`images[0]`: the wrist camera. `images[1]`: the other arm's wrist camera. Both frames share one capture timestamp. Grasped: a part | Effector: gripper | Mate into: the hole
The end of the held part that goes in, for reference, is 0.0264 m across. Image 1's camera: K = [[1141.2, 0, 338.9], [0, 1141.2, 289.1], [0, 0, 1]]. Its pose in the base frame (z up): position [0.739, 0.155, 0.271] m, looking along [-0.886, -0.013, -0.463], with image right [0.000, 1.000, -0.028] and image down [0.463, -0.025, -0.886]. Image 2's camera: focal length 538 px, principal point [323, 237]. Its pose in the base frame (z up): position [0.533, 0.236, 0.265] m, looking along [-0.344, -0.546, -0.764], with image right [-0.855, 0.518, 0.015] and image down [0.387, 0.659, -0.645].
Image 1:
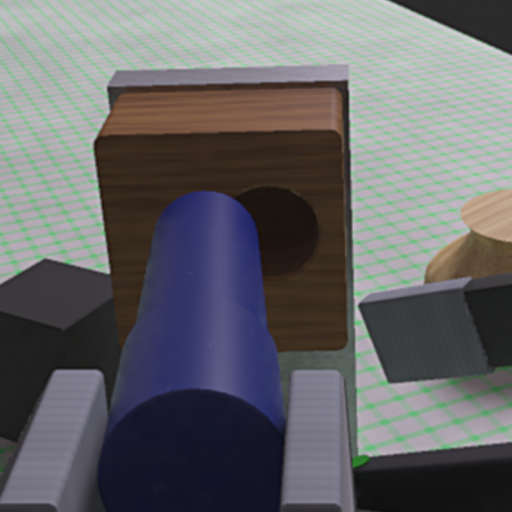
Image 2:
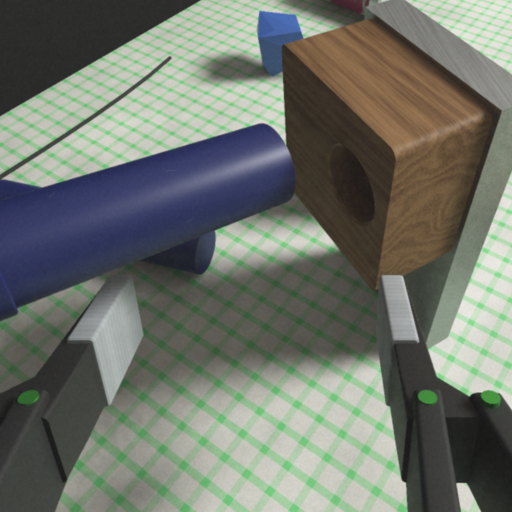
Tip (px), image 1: [205, 242]
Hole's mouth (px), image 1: [269, 233]
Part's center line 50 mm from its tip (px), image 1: [202, 310]
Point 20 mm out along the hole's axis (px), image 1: [265, 266]
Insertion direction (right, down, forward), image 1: [0.00, -0.46, 0.89]
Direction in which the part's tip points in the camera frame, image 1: [-0.10, -0.33, 0.94]
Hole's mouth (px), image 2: [349, 185]
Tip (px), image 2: [271, 163]
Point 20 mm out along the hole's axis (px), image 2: [296, 207]
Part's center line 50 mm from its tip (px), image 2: [118, 216]
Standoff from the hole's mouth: 20.8 mm
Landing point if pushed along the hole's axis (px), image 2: [327, 142]
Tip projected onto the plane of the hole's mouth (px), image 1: [213, 208]
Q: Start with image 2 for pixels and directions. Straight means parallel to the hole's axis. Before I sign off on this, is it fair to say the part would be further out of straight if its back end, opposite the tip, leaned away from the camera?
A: No
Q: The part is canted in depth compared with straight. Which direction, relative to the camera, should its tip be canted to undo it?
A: Toward the camera
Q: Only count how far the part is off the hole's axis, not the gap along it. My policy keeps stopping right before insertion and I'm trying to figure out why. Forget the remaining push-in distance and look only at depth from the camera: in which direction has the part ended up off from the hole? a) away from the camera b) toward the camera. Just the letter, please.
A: a
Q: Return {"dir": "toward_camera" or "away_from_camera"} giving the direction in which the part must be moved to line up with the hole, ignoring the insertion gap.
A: {"dir": "toward_camera"}
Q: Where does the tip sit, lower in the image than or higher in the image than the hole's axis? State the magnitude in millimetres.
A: Higher, 15.9 mm
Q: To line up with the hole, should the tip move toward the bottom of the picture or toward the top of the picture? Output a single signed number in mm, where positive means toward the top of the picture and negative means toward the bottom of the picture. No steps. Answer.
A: -15.9
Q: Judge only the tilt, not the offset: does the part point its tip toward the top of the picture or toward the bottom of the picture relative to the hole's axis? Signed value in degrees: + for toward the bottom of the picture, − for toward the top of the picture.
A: 1
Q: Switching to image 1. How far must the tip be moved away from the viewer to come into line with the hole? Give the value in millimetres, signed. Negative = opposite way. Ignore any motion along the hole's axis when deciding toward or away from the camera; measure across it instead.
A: 4.1
